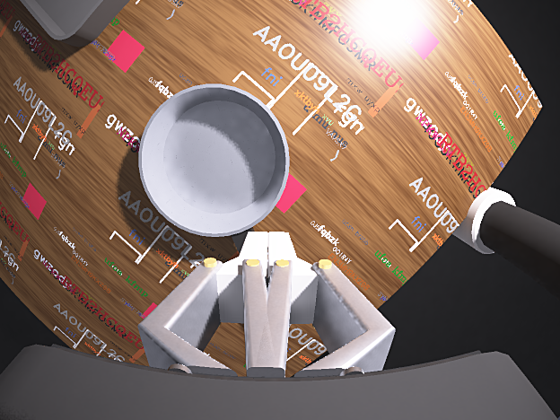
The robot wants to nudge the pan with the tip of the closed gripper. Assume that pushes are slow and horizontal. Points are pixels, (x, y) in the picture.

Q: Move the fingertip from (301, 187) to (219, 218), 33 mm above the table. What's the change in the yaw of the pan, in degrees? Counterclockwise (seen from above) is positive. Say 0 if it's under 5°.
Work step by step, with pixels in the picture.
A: In the picture, it goes mostly left.
The center of mass is at (218, 166).
The push's line passes below the center of mass.
Pushing left, below the center of mass, turns it clockwise.
Answer: -36
